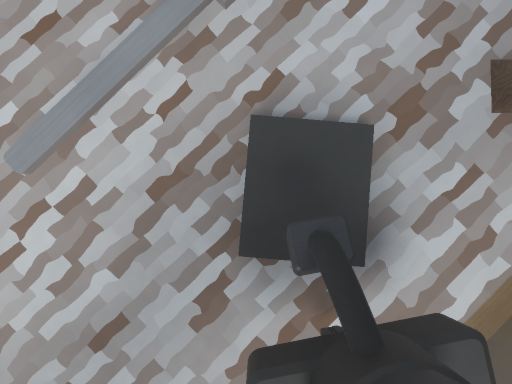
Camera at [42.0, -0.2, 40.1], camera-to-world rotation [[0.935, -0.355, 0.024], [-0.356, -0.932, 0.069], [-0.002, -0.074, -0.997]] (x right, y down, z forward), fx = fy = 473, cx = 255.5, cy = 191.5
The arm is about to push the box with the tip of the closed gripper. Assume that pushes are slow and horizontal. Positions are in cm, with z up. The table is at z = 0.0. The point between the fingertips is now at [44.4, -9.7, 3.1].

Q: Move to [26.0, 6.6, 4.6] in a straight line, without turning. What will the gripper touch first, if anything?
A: Nothing
